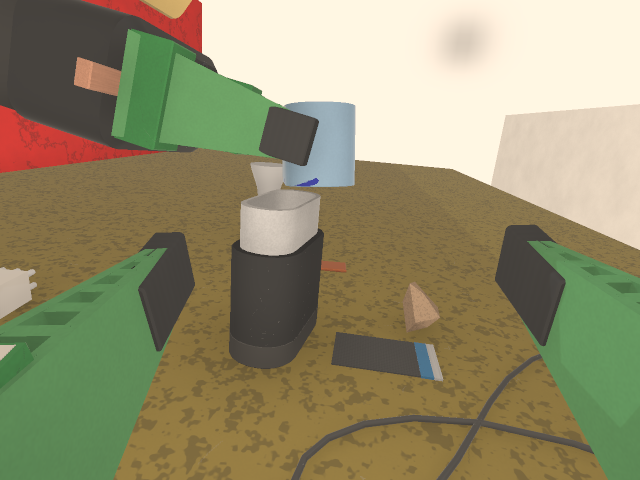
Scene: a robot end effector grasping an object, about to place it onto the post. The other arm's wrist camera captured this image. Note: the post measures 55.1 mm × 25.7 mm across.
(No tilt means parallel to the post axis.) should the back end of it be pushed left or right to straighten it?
right
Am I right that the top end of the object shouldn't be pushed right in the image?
No
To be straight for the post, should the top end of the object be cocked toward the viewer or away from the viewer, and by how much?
Toward the viewer, 6°
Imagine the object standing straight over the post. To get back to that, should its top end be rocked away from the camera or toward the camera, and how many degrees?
Toward the camera, 6 degrees.
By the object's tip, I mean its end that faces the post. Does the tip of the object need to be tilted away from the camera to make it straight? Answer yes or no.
yes
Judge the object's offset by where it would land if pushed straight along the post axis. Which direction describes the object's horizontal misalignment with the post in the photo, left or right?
Right
